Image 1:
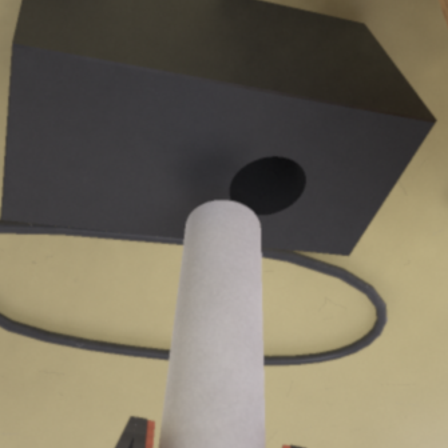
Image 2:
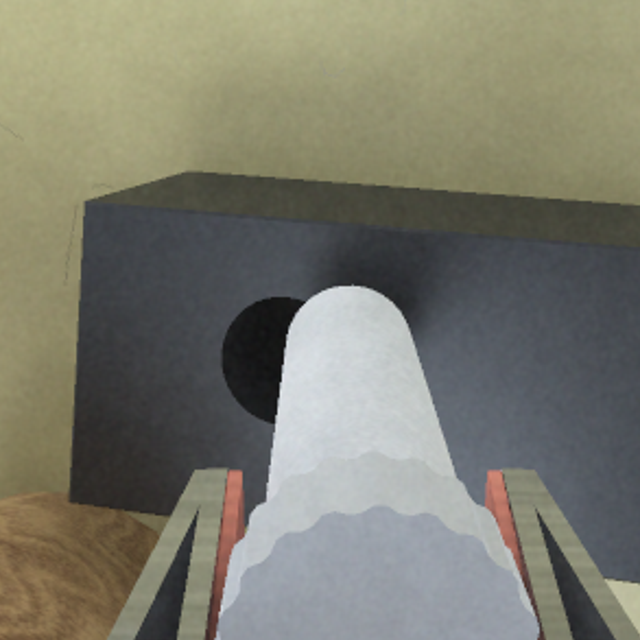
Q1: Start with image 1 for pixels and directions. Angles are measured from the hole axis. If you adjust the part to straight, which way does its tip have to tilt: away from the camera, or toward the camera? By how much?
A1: Toward the camera, 5.7 degrees

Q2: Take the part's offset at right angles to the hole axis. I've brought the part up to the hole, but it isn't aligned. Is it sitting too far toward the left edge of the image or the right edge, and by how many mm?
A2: The left edge, 13.1 mm

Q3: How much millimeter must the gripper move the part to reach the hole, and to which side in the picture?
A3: 13.1 mm to the right

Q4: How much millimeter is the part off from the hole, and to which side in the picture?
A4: 13.1 mm to the left

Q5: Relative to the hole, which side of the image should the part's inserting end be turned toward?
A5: Left

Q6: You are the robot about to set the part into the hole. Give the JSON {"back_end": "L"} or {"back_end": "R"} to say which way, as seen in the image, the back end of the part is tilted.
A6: {"back_end": "L"}

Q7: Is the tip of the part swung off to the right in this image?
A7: Yes.
